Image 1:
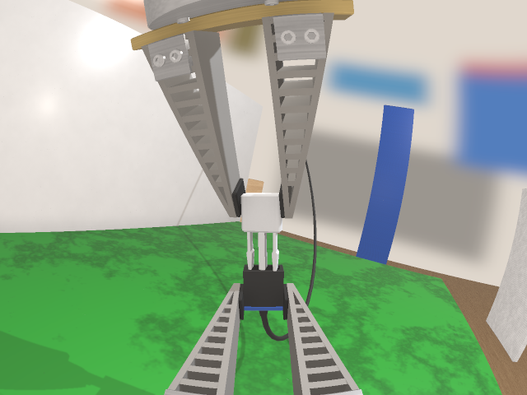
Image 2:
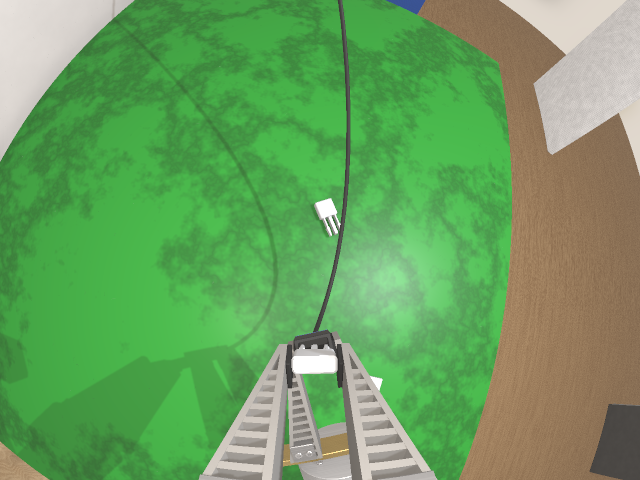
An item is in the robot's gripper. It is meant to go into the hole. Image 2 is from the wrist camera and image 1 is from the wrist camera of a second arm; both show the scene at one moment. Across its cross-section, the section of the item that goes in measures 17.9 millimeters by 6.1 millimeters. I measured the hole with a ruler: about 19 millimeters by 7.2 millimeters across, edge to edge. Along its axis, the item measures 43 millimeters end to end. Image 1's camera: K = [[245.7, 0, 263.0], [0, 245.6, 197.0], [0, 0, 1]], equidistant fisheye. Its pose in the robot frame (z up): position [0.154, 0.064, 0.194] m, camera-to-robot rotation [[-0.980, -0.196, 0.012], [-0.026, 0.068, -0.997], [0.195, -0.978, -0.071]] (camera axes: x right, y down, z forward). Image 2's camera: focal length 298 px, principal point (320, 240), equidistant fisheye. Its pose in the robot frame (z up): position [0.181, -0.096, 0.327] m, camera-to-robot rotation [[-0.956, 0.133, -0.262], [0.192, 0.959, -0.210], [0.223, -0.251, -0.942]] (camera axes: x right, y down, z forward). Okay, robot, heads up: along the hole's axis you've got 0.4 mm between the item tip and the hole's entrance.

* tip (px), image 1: (263, 268)
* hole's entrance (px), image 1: (263, 267)
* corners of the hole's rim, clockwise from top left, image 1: (247, 265), (279, 265), (280, 269), (246, 269)
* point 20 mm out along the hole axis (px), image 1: (263, 234)
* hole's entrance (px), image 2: (313, 345)
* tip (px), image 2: (314, 349)
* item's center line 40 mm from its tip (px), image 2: (314, 363)
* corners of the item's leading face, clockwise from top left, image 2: (301, 344), (327, 344), (327, 353), (301, 354)
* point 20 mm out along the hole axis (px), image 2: (314, 350)
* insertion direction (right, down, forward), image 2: [-0.03, 0.22, 0.98]
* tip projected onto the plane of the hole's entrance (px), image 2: (314, 349)
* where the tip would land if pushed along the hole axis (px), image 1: (263, 269)
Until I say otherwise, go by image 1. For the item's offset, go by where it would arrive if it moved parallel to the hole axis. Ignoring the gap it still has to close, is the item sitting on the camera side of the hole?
Yes
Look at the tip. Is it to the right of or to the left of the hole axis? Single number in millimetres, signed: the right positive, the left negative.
-0.2
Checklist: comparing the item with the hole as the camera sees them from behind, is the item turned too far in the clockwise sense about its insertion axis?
Yes
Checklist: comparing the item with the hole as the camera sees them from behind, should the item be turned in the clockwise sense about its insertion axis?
No
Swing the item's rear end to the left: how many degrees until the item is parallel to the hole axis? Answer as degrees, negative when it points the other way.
-1
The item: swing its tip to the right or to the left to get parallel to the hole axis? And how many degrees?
left, 1 degree
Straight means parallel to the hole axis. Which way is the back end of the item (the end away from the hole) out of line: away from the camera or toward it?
Toward it
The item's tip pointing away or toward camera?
away
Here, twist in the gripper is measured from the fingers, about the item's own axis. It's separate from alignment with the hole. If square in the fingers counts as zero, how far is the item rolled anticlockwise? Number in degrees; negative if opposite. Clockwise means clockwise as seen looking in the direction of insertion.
0
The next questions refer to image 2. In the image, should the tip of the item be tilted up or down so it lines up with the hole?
down
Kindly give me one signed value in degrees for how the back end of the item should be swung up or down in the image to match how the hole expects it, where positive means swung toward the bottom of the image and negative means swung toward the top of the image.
-2°
